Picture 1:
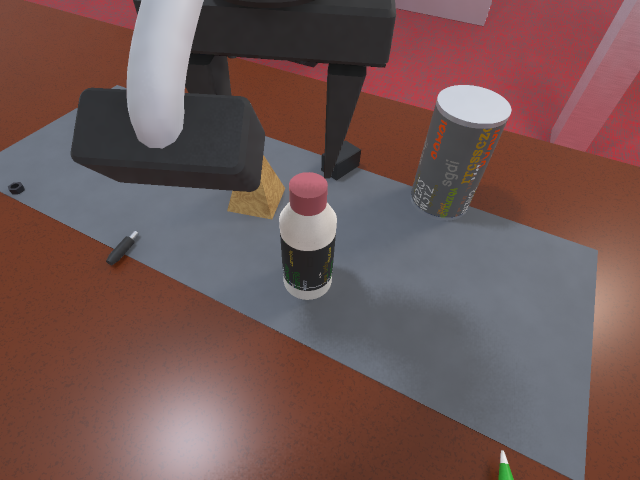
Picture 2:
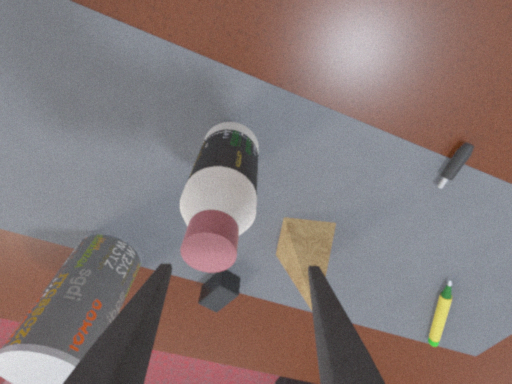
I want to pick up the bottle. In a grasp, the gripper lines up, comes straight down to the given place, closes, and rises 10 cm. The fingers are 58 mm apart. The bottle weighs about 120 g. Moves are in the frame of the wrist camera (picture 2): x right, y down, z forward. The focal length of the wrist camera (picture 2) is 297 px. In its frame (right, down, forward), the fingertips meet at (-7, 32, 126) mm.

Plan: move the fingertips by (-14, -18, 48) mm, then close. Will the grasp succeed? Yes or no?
Yes
